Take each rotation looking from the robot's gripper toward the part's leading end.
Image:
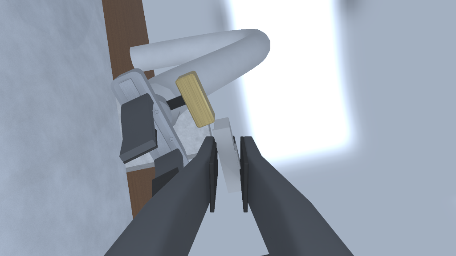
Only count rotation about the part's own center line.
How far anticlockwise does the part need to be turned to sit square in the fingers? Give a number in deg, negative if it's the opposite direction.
-11.7

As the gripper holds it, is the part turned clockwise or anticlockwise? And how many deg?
Anticlockwise, 11.7°
